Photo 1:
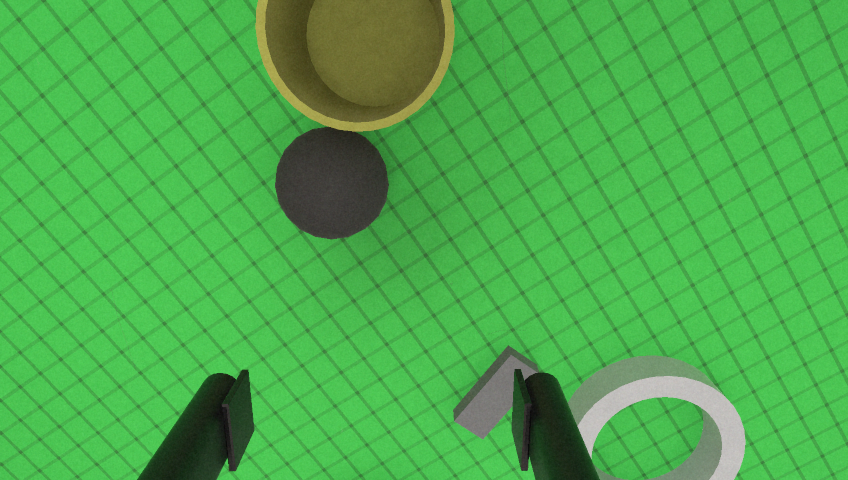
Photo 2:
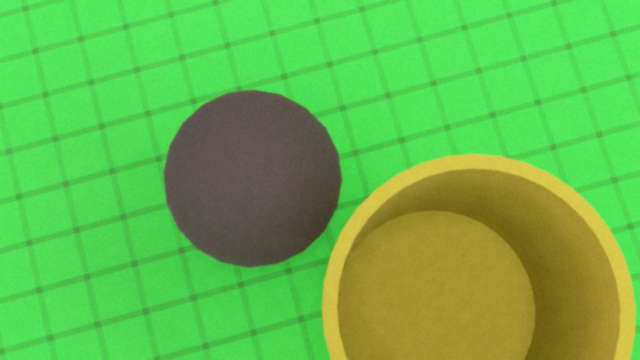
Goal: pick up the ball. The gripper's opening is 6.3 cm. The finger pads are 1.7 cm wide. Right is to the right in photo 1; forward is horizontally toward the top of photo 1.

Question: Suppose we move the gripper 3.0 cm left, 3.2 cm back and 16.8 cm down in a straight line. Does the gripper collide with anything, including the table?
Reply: No
